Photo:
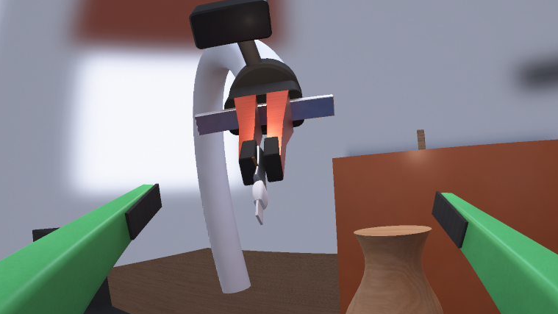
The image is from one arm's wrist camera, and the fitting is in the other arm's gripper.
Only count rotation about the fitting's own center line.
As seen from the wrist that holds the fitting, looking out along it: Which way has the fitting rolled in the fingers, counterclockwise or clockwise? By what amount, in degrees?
Clockwise, 12°

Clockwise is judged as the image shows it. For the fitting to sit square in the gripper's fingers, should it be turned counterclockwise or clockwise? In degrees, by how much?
Clockwise, 12°

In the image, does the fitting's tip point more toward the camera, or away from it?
Toward
